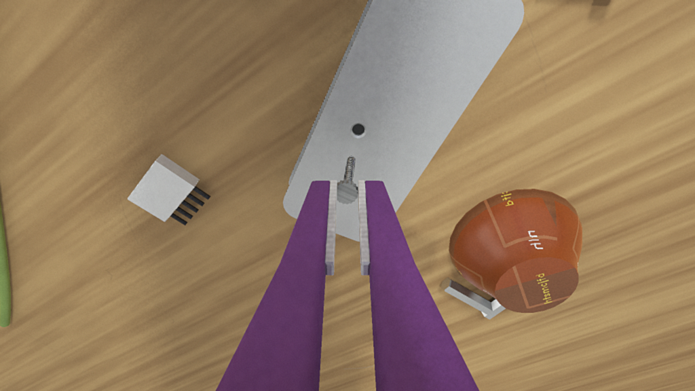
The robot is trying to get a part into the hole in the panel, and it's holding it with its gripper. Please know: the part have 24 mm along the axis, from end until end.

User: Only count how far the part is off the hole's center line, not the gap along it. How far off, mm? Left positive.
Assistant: 2 mm

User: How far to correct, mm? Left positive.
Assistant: -2 mm

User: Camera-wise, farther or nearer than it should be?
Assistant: Farther

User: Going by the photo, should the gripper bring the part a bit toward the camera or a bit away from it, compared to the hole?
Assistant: A bit toward the camera, 7 mm.

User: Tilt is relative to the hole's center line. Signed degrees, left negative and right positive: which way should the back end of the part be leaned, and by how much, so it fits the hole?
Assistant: +3°

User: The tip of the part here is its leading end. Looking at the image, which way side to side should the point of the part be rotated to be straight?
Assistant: Left

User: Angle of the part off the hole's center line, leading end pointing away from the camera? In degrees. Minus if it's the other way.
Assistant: 4

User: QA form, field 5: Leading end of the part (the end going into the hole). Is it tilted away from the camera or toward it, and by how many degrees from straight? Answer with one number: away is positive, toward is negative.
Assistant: 4°

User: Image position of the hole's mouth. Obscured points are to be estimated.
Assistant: (358, 130)

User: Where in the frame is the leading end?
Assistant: (351, 159)

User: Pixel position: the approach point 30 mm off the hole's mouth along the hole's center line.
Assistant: (358, 174)

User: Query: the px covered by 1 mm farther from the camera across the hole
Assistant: 2.6

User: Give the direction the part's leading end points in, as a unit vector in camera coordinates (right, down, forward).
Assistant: [0.08, -0.50, 0.86]

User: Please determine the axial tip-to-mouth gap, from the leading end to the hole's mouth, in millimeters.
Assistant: 9 mm

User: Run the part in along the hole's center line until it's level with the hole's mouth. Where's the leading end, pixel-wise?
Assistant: (351, 147)

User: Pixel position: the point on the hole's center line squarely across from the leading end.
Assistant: (358, 141)
